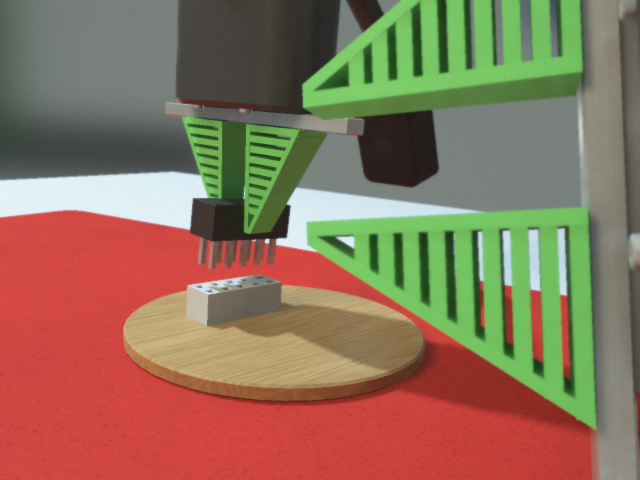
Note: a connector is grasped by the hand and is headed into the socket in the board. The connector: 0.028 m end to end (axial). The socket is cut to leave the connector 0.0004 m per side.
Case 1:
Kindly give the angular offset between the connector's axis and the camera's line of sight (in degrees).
77
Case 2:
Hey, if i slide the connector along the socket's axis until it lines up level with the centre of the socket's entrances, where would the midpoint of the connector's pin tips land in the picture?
[236, 282]
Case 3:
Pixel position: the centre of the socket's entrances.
[236, 283]
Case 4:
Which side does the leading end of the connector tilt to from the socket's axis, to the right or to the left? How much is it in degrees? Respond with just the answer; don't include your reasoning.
3° left
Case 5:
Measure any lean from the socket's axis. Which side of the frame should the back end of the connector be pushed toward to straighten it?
Left
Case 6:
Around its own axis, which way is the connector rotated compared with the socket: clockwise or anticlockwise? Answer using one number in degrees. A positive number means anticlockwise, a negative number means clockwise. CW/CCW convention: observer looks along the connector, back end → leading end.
0
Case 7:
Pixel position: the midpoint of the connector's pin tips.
[236, 263]
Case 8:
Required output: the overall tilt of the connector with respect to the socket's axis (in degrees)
3
